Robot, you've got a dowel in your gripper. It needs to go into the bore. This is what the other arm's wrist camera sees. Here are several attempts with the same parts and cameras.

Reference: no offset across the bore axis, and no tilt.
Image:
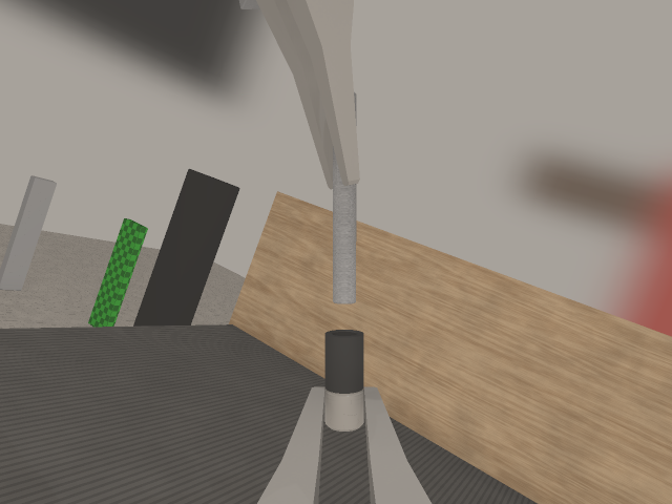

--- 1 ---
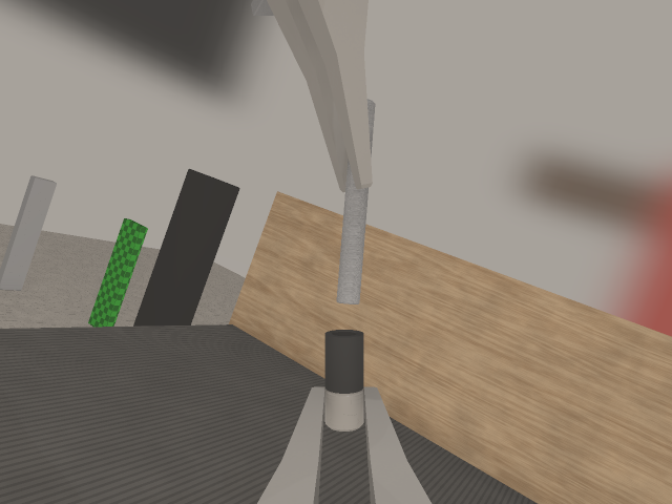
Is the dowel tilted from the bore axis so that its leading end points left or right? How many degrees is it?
5° left
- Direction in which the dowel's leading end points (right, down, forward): [-0.08, 1.00, -0.05]
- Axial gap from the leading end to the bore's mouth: 11 mm

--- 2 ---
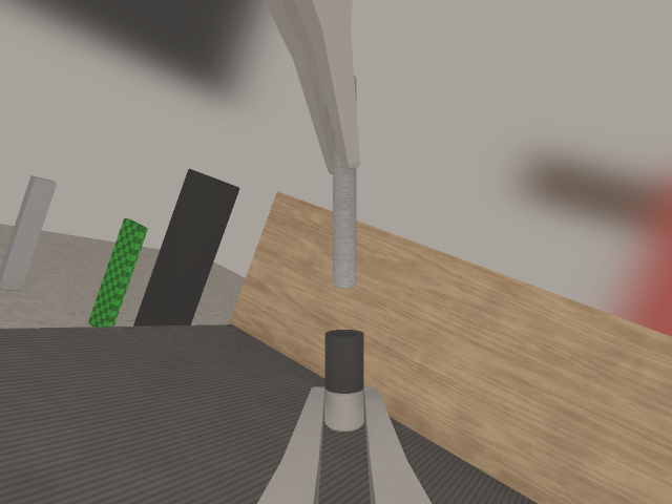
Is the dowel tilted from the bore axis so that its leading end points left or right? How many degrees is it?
0°
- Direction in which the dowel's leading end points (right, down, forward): [0.00, 1.00, 0.05]
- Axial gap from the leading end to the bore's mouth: 18 mm

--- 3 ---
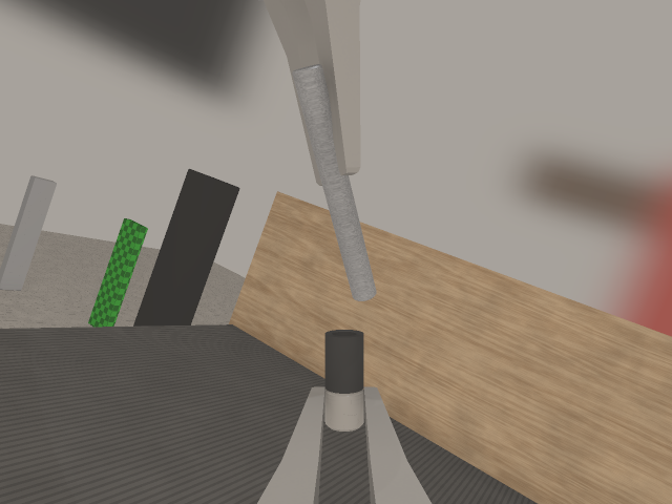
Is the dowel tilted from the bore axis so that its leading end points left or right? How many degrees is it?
13° right
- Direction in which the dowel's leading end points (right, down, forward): [0.23, 0.87, 0.44]
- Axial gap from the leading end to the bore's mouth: 16 mm

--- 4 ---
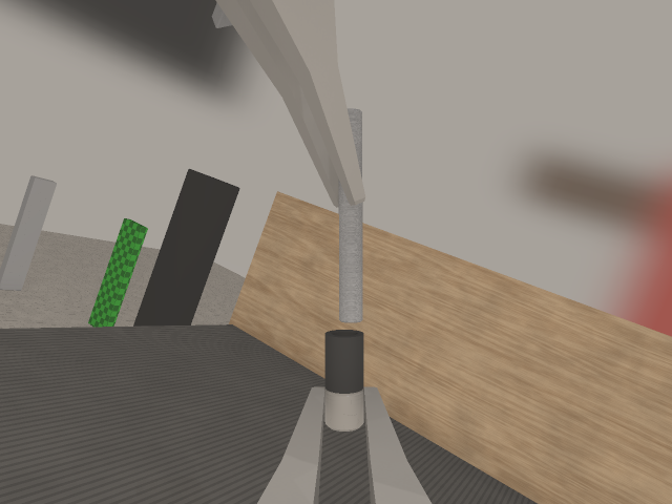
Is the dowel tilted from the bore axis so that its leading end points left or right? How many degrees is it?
0°
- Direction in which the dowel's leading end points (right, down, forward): [0.00, 1.00, 0.05]
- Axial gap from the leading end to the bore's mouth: 5 mm

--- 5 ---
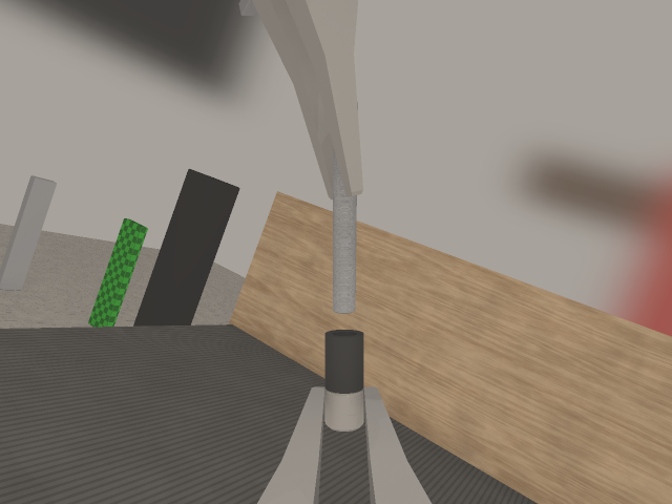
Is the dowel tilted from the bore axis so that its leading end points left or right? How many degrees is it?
0°
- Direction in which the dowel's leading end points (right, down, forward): [-0.01, 0.98, 0.17]
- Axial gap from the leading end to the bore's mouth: 8 mm

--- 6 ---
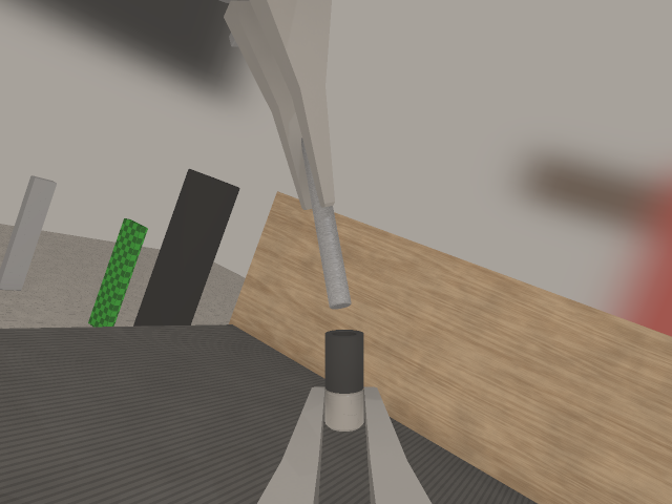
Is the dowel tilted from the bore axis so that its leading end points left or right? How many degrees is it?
10° right
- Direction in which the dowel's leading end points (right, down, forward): [0.18, 0.93, -0.33]
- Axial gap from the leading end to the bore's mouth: 9 mm

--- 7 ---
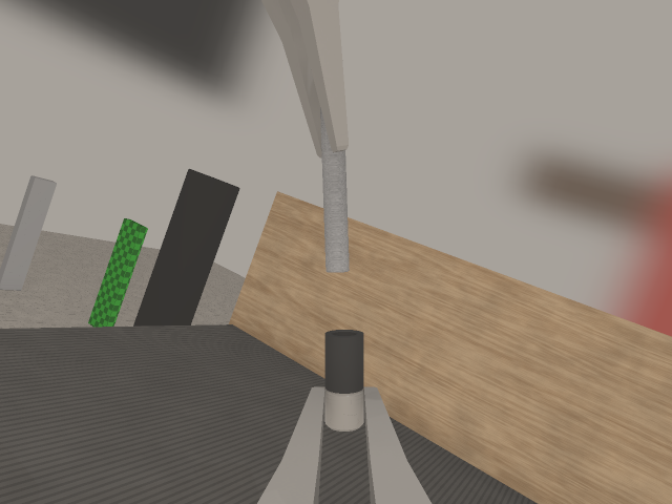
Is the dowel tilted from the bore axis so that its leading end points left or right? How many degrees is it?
2° right
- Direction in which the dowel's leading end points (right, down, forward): [0.03, 1.00, 0.06]
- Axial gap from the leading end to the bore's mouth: 24 mm
